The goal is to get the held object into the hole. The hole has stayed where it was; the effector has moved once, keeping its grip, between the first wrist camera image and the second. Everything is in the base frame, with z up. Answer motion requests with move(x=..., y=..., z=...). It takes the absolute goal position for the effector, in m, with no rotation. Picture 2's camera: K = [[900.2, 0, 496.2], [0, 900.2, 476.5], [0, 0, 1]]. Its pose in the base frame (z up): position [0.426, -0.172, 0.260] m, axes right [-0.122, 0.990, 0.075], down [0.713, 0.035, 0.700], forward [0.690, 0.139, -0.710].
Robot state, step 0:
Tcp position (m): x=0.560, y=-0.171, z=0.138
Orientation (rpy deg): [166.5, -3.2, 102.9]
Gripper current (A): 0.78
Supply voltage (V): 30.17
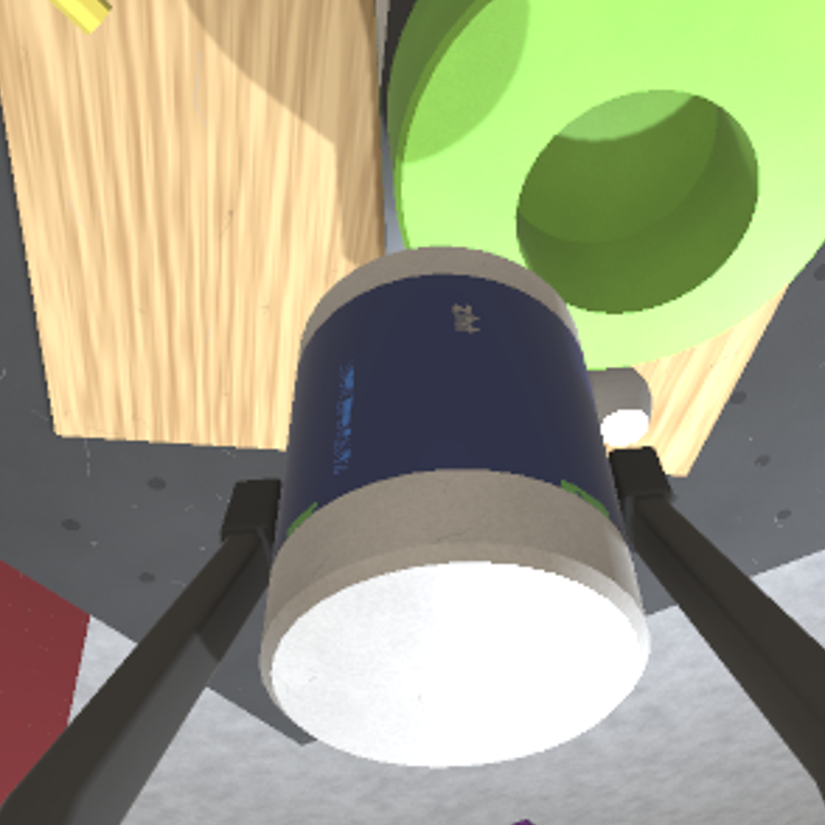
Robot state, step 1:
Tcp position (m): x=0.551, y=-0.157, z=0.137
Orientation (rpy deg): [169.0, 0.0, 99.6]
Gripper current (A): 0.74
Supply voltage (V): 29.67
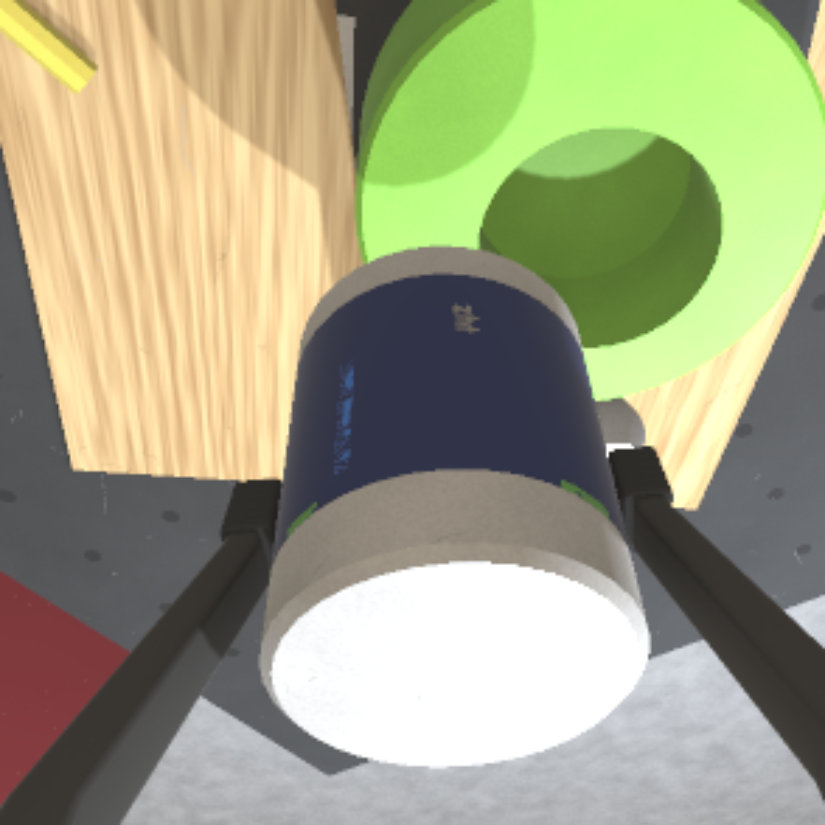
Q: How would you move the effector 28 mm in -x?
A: move(x=0.523, y=-0.157, z=0.137)

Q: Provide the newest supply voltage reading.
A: 29.67 V

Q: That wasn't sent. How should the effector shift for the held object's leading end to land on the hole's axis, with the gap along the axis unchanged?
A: move(x=0.547, y=-0.114, z=0.137)

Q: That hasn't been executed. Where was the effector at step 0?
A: x=0.560, y=-0.171, z=0.138
